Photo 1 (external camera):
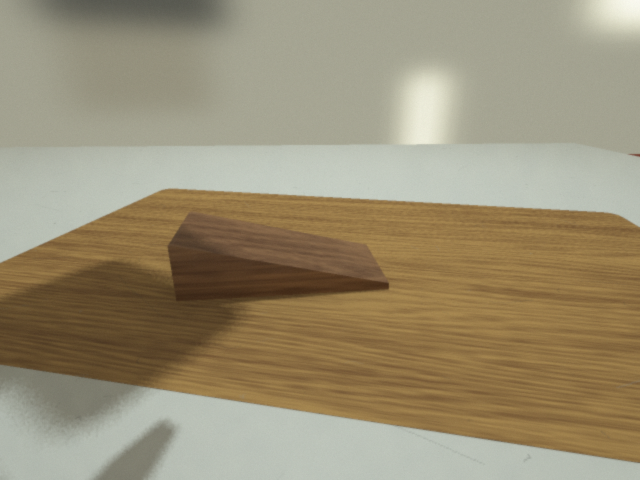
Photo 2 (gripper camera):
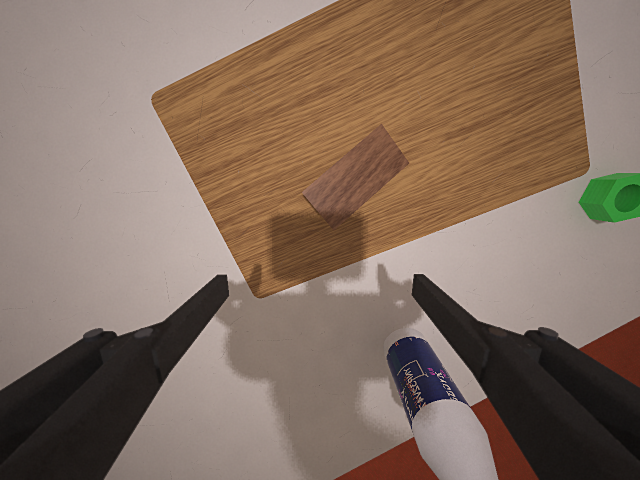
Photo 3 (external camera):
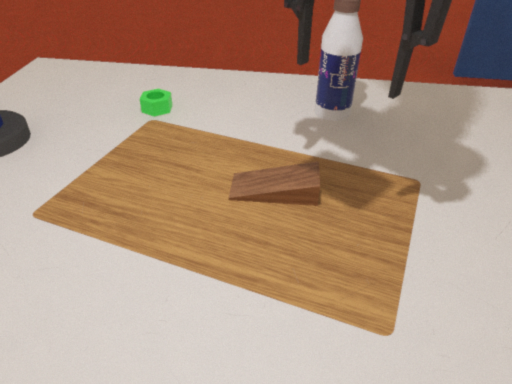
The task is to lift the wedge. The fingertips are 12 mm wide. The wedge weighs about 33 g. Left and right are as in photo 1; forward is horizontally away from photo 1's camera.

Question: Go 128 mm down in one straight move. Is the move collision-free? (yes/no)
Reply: no
